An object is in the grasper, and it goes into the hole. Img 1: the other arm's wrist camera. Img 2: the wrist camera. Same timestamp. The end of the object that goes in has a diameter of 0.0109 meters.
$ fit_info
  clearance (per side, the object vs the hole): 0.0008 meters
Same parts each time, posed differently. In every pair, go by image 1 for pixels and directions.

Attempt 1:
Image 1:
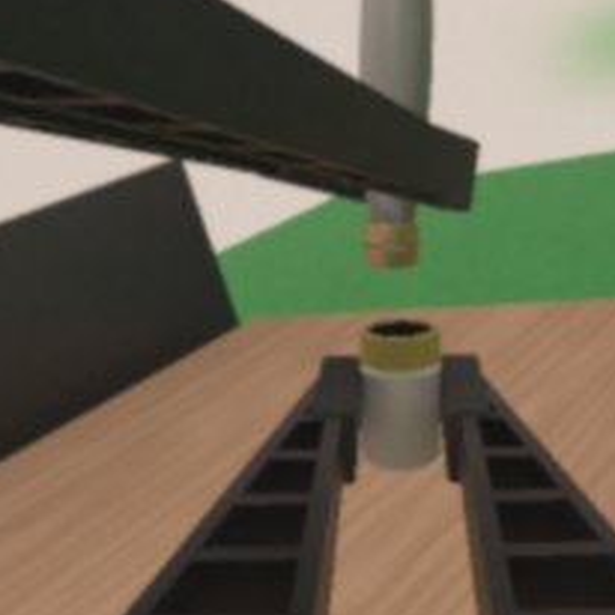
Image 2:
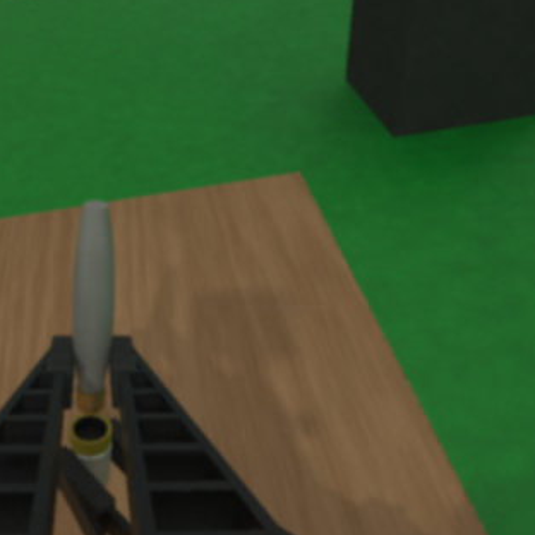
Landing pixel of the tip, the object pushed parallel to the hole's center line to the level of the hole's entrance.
x=392, y=331
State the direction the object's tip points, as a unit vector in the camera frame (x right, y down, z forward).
[-0.03, 0.99, 0.15]

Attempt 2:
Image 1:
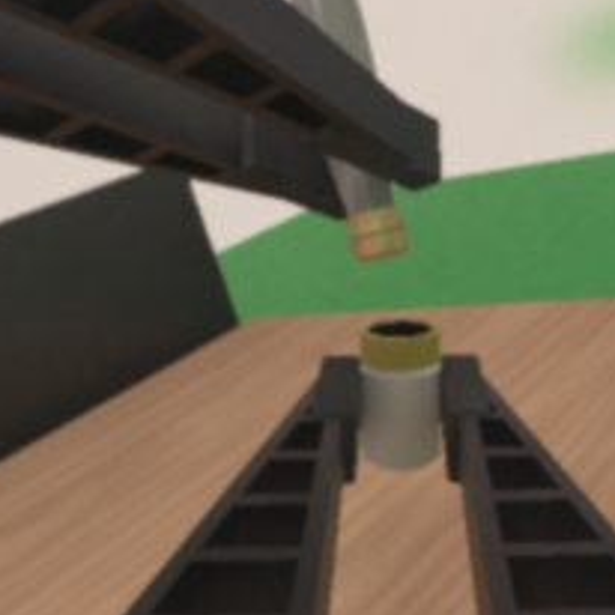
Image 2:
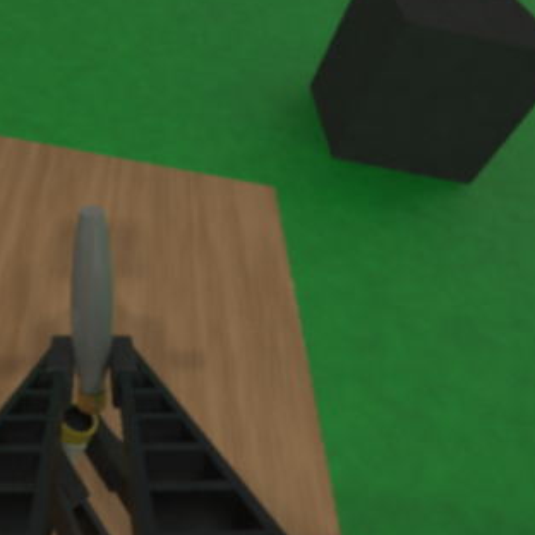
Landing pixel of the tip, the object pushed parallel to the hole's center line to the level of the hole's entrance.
x=383, y=334
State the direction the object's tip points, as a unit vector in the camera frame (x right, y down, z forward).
[0.23, 0.96, -0.14]

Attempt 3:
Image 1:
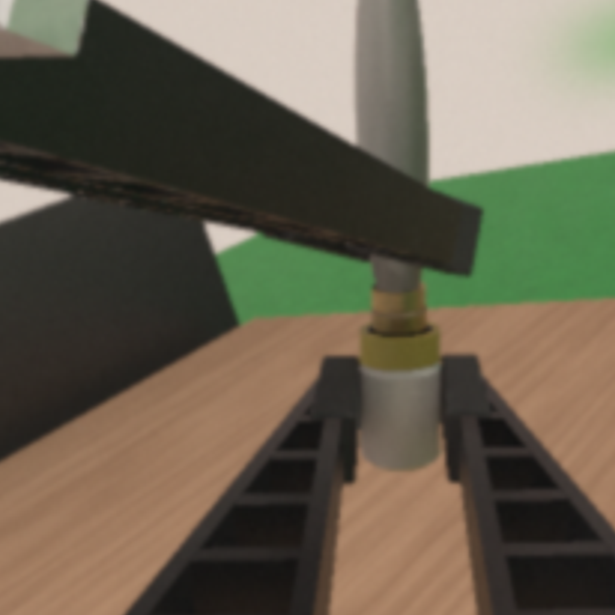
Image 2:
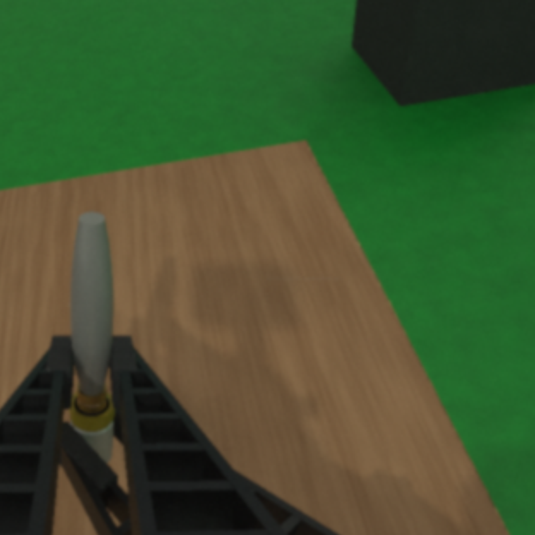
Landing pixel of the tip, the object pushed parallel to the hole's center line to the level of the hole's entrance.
x=399, y=328
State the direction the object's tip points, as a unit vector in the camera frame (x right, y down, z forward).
[0.03, 0.98, 0.20]
